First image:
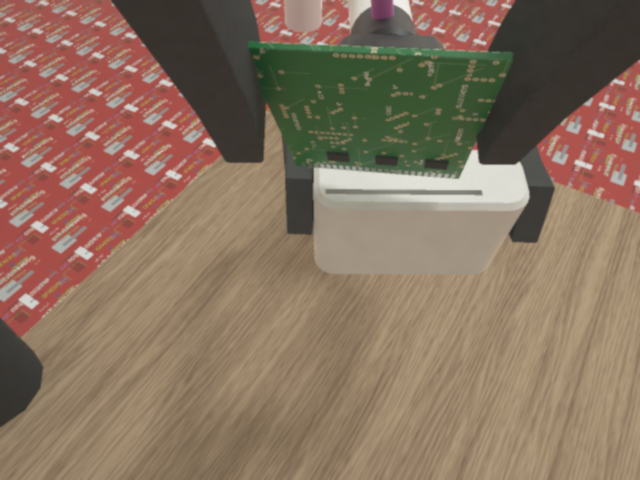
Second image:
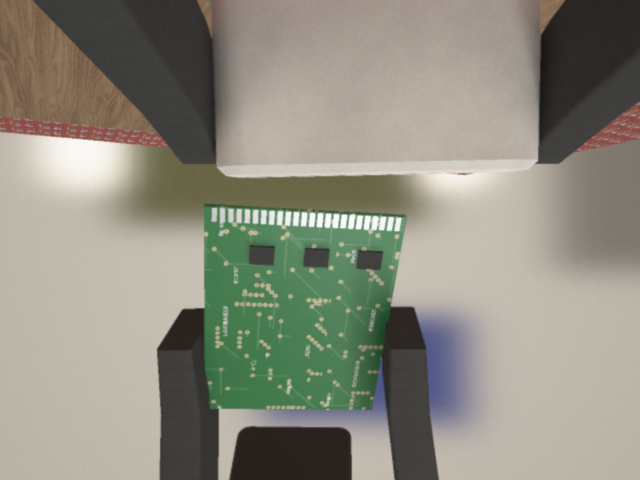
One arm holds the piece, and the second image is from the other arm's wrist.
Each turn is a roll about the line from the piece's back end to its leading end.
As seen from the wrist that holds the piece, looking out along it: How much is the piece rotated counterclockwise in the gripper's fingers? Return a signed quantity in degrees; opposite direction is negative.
-7
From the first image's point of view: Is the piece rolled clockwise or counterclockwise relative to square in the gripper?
Clockwise
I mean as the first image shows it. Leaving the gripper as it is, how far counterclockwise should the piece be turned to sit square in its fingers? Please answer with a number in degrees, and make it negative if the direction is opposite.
7
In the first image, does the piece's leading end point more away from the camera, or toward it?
Away
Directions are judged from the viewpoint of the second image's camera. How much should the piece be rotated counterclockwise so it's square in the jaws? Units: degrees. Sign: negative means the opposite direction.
-7
